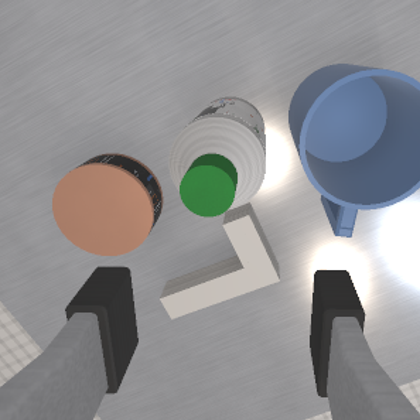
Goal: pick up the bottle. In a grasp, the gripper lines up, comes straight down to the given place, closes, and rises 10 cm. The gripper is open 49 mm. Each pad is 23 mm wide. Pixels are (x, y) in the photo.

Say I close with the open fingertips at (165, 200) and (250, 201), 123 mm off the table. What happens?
It's held firmly, and lifts cleanly.
